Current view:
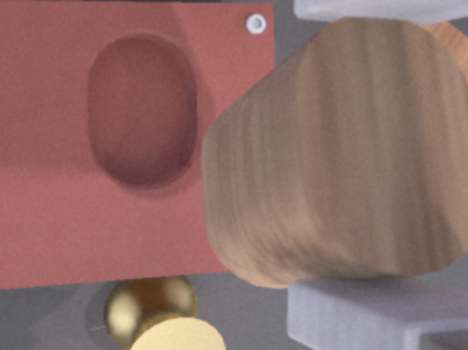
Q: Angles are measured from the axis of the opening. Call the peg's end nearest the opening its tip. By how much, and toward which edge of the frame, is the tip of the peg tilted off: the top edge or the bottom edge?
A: 15° toward the bottom edge

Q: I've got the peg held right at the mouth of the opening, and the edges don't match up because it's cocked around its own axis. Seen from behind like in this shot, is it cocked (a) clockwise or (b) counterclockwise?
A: a

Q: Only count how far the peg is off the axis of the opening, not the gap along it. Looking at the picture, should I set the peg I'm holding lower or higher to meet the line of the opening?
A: higher

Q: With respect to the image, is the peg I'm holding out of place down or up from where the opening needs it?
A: down

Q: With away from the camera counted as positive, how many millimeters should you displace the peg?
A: -15.4 mm

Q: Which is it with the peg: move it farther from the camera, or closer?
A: Move it closer to the camera, 15.4 mm.

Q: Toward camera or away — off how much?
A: 15.4 mm away from the camera.
